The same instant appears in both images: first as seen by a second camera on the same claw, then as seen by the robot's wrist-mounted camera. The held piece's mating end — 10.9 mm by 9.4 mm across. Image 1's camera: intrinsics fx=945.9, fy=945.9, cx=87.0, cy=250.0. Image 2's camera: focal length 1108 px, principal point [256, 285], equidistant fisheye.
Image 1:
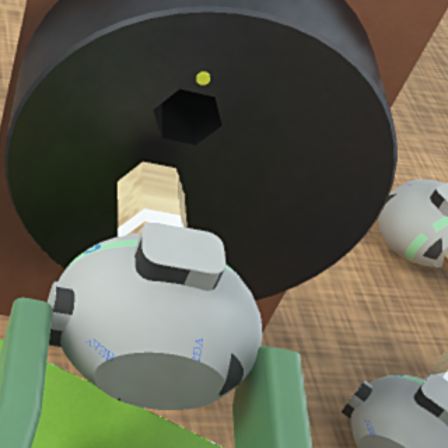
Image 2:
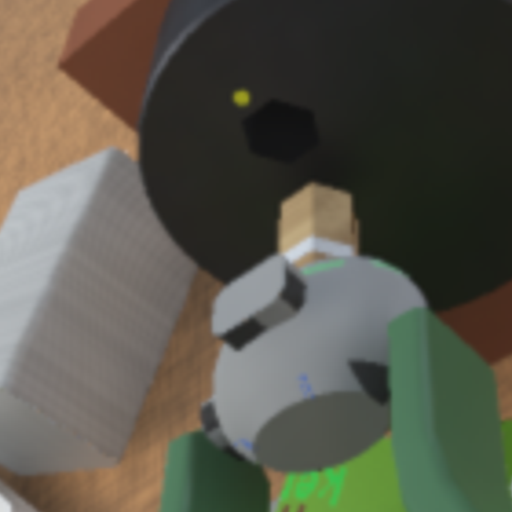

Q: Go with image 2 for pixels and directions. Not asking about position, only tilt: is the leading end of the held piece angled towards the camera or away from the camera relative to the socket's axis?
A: away
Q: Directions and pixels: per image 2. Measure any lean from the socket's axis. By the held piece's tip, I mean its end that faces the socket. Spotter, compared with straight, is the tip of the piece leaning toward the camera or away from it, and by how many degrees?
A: Away from the camera, 2°
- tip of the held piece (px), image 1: [151, 186]
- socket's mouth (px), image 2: [281, 132]
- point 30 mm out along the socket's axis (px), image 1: [191, 255]
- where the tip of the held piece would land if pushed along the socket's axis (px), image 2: [319, 191]
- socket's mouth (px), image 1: [187, 117]
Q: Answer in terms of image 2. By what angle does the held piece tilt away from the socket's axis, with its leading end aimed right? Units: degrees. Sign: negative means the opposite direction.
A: -1
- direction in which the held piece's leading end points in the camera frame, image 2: [0.04, -0.67, 0.74]
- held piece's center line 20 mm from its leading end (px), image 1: [155, 277]
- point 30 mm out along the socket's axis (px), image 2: [271, 291]
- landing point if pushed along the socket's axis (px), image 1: [151, 167]
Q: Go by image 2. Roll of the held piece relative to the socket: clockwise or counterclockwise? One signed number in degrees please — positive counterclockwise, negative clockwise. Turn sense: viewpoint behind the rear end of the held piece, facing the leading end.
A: 0
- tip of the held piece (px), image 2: [319, 213]
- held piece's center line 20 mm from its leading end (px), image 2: [320, 315]
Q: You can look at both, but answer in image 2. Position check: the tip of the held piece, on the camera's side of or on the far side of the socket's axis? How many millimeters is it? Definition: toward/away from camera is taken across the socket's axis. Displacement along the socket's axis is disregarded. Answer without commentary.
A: 10 mm to the far side
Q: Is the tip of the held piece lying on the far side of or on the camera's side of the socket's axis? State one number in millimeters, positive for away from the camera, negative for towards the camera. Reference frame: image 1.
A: +10
